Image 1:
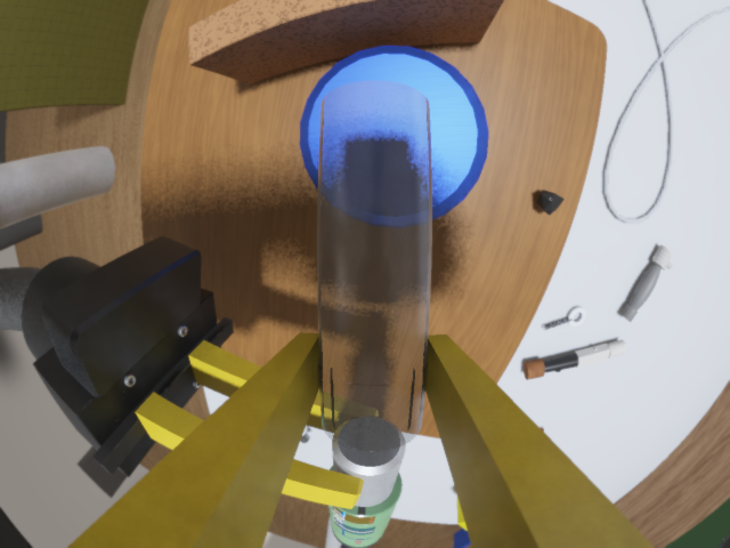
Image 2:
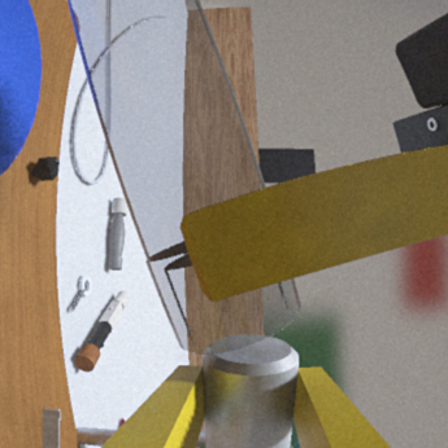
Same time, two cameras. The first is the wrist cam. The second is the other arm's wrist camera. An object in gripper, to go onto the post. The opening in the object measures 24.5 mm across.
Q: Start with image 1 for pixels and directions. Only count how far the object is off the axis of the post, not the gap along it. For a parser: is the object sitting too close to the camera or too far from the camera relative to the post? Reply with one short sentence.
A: It is too far from the camera.

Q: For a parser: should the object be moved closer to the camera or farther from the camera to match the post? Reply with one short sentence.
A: It should be moved closer to the camera.

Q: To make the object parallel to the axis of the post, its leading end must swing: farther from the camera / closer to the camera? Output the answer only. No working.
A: Farther

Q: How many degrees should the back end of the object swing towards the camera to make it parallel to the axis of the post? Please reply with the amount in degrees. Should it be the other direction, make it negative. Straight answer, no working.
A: 18.8

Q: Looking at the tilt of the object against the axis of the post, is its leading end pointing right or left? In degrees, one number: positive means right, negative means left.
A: 4.1

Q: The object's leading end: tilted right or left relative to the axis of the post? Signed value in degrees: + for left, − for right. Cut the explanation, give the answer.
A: -4.1

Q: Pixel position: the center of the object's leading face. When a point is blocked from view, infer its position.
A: (371, 420)

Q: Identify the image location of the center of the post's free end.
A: (369, 440)

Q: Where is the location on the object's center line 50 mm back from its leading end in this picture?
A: (374, 258)

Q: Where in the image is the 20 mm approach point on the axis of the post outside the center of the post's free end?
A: (373, 403)

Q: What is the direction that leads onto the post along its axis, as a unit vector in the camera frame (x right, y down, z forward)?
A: [-0.05, 0.90, 0.43]

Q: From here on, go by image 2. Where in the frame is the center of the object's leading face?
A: (238, 320)

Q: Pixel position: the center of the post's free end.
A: (251, 347)

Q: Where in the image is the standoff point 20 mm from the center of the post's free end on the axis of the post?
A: (253, 267)

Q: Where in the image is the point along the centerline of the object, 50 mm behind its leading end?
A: (170, 119)

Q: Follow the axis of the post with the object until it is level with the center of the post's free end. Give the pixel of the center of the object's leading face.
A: (238, 347)

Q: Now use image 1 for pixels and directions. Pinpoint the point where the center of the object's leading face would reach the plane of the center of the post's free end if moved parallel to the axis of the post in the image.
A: (370, 432)

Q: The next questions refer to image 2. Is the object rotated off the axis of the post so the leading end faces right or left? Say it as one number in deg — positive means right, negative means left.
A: 18.4
